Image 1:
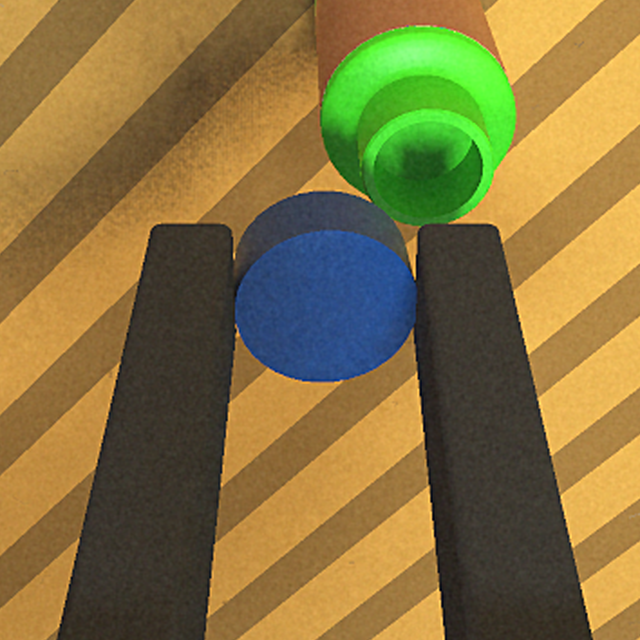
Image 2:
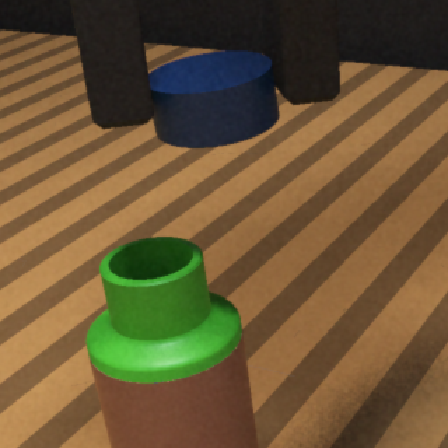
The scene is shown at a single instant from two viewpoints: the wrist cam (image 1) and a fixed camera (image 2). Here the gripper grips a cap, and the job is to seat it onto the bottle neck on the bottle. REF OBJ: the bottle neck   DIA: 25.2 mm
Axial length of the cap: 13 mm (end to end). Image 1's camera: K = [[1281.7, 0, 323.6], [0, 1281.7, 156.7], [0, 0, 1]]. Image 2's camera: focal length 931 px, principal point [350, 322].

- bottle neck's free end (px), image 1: [428, 170]
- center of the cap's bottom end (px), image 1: [320, 265]
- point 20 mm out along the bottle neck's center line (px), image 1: [439, 225]
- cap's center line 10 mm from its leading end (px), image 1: [325, 299]
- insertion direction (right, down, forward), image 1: [-0.02, -0.47, 0.88]
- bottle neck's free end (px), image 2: [151, 259]
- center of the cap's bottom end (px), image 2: [218, 124]
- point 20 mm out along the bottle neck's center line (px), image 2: [137, 183]
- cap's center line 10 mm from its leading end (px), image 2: [210, 82]
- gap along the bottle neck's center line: 31.1 mm
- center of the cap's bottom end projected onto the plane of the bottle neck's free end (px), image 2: [234, 242]
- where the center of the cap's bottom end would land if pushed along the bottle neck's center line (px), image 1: [317, 174]
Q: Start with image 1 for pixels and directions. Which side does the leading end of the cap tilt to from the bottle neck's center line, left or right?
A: left
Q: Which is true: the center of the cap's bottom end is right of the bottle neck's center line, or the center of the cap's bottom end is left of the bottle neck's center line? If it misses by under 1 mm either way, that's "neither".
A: left
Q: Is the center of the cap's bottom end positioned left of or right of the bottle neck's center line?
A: left
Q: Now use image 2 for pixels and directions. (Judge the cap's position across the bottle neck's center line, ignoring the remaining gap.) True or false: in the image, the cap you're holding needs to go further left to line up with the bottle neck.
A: True
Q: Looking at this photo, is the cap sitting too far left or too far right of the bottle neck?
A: It's sitting too far right.
